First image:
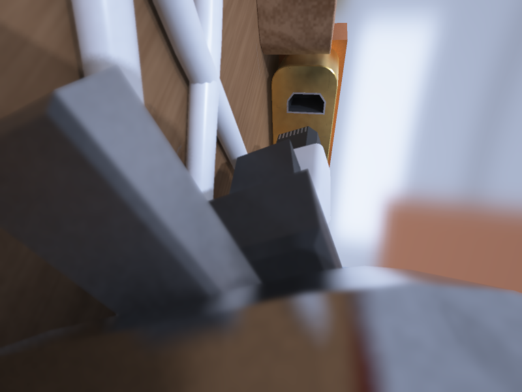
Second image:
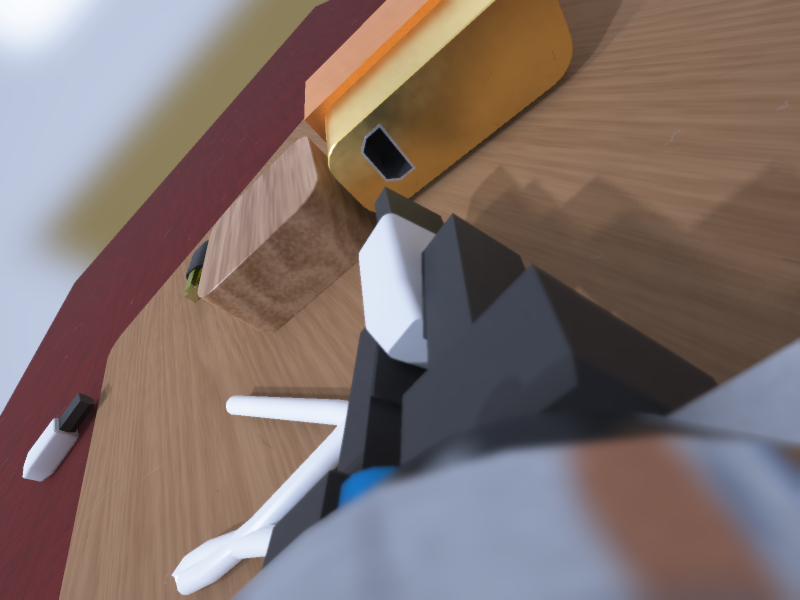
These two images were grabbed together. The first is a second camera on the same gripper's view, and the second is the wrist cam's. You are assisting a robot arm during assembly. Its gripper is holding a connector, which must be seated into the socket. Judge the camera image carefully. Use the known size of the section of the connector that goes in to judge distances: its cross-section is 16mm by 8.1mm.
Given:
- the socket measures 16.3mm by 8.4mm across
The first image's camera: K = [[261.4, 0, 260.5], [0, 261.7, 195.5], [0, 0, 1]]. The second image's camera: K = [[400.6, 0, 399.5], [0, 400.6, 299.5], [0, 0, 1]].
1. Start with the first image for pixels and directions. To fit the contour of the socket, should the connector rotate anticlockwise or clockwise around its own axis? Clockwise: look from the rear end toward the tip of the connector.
clockwise
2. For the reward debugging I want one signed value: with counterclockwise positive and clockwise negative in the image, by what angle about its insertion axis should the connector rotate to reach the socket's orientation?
-19.8°
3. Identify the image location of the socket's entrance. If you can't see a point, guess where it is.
(306, 103)
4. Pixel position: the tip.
(296, 139)
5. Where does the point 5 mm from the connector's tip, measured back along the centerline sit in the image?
(295, 146)
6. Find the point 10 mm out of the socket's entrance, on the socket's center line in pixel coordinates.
(303, 112)
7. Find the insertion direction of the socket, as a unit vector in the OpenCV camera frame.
[0.23, -0.65, 0.72]
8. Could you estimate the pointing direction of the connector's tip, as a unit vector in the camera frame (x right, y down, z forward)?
[0.19, -0.65, 0.73]
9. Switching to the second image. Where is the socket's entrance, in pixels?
(385, 157)
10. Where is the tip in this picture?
(404, 214)
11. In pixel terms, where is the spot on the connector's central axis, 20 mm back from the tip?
(418, 262)
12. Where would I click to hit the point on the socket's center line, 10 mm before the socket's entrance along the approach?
(390, 171)
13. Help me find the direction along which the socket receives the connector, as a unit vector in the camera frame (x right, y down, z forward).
[-0.16, -0.67, 0.72]
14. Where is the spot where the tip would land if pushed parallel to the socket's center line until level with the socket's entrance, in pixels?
(385, 157)
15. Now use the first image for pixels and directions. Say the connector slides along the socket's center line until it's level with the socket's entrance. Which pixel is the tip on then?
(306, 103)
